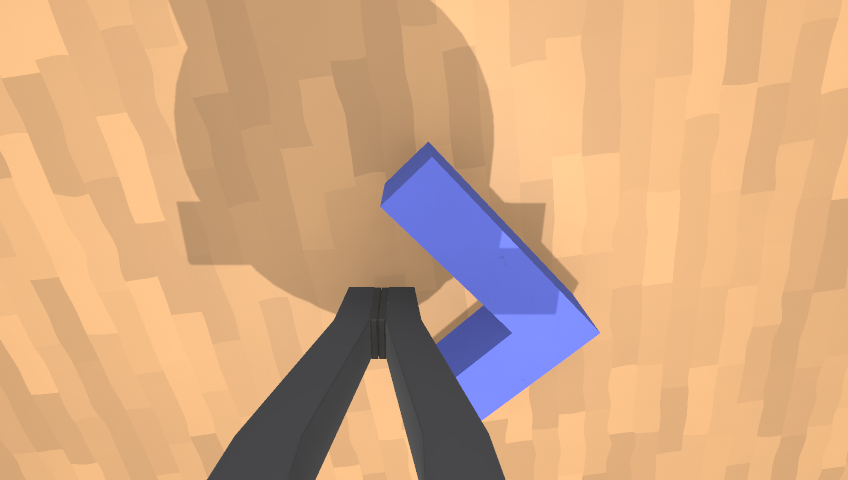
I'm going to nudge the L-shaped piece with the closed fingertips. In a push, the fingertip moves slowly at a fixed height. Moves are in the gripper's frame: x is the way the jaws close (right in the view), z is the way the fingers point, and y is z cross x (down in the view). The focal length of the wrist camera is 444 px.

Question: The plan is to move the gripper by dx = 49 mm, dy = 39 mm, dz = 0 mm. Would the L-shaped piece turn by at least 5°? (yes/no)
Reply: yes
